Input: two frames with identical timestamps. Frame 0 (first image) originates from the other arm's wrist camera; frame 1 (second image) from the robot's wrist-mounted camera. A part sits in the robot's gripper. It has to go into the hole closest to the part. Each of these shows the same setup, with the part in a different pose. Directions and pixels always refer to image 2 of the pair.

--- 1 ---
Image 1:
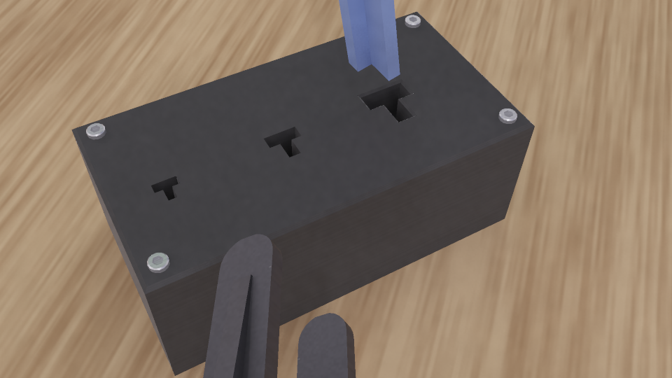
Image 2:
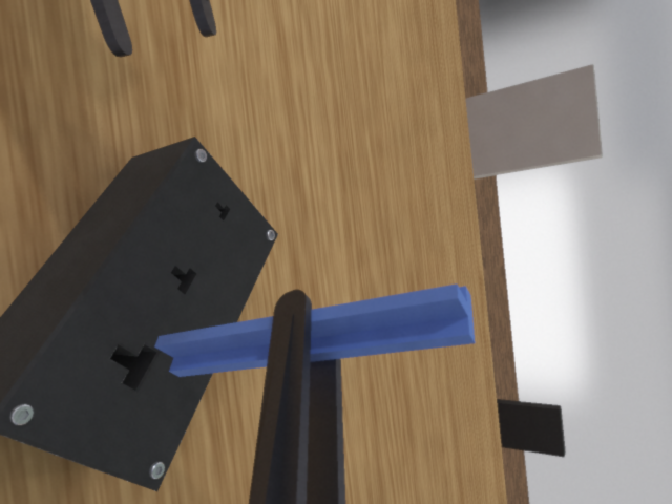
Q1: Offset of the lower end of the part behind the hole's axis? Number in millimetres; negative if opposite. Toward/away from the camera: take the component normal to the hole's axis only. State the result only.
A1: 2.2
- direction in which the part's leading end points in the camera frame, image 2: [-0.87, 0.21, 0.44]

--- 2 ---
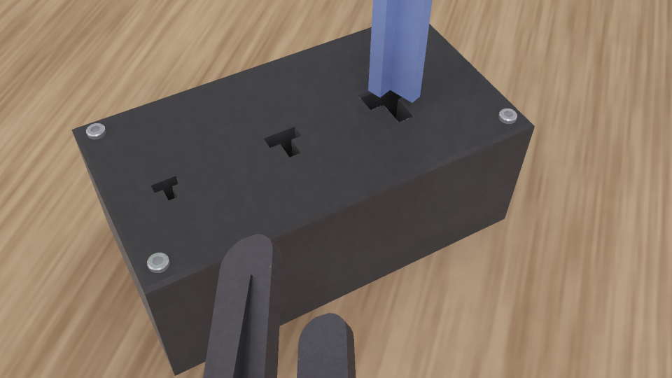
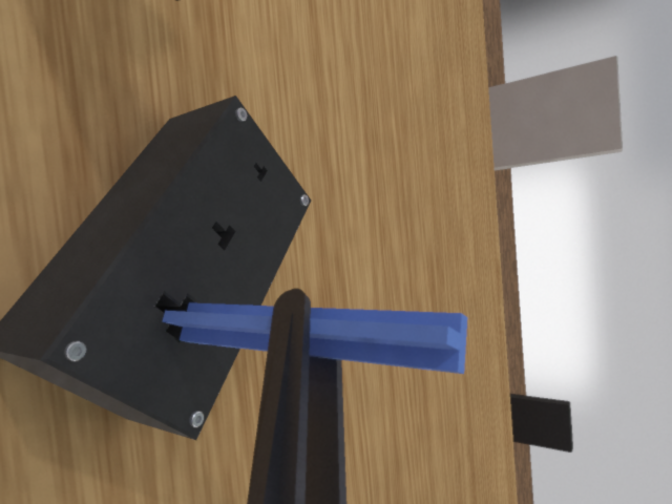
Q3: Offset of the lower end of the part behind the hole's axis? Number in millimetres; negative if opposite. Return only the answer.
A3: 0.0
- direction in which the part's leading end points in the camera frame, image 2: [-0.84, 0.04, 0.55]

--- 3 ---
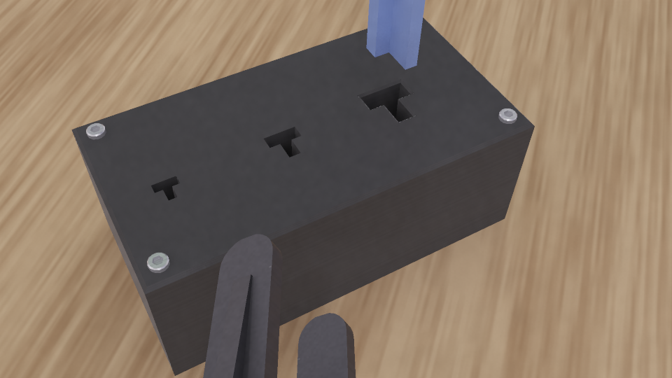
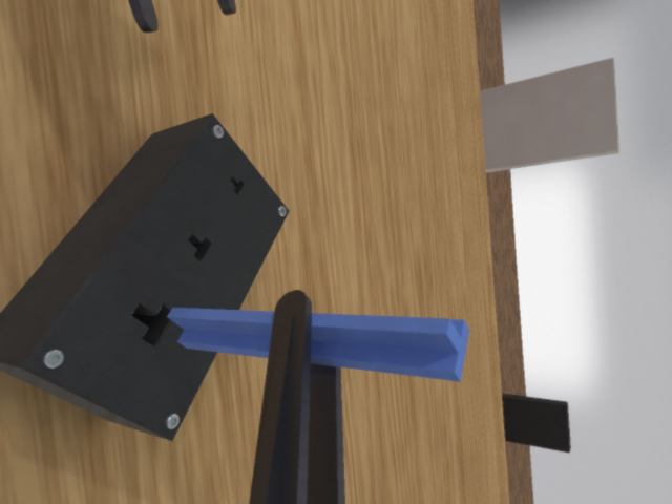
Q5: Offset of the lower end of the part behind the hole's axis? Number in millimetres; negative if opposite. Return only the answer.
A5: 0.0
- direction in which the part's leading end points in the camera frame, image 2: [-0.83, 0.05, 0.56]

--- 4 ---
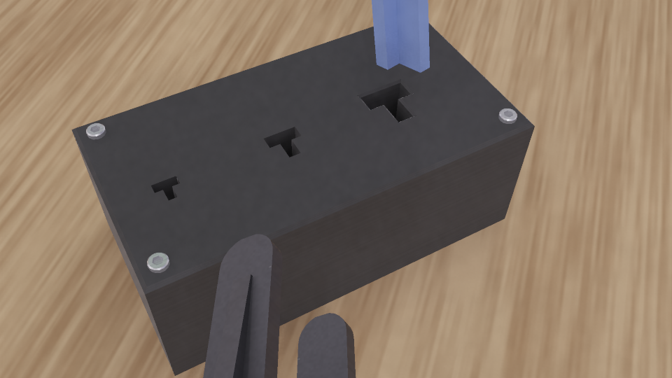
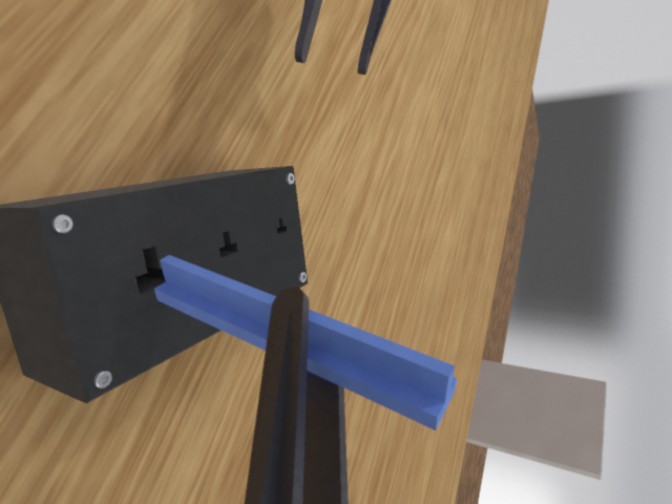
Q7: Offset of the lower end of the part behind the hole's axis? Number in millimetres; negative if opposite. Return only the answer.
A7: -3.4
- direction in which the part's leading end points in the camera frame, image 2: [-0.85, -0.26, 0.46]

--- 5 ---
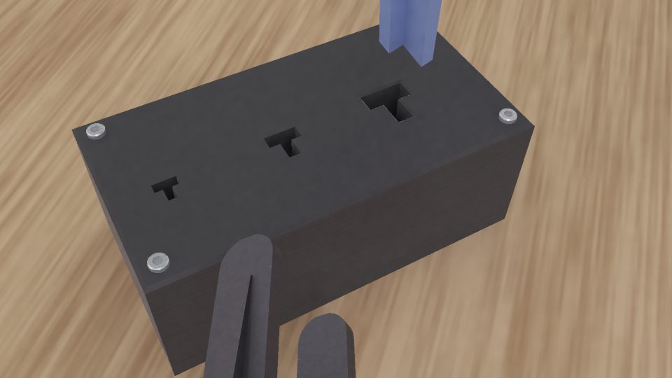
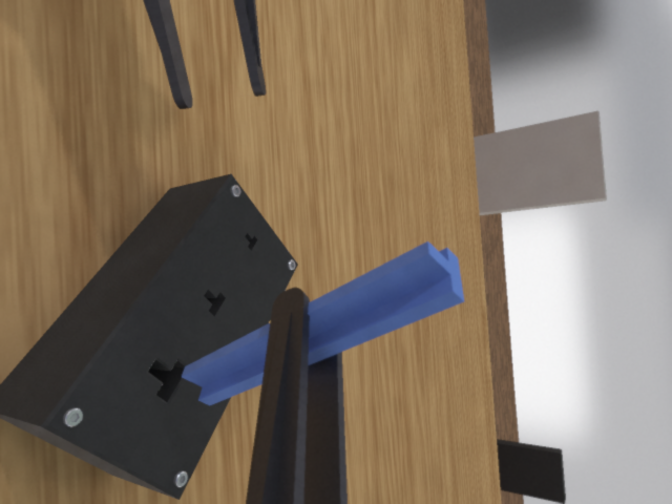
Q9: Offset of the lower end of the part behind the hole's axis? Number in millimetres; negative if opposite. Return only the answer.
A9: -4.0
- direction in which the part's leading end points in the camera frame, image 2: [-0.73, 0.42, 0.53]

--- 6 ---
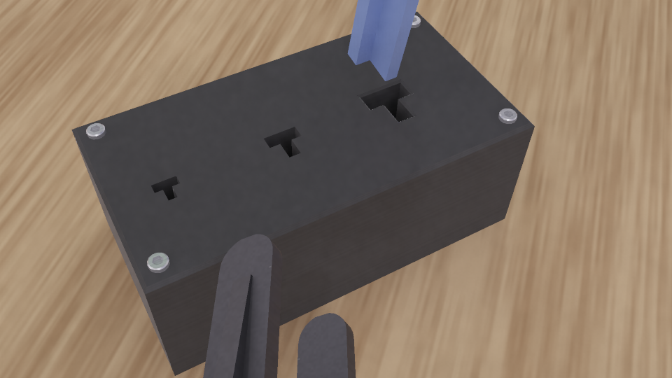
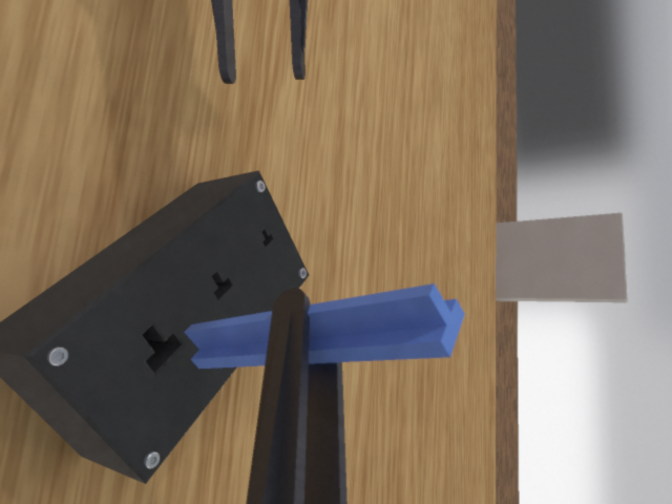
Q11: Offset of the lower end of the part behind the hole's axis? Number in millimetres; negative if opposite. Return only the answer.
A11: 4.4
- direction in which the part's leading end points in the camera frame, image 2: [-0.74, 0.20, 0.64]
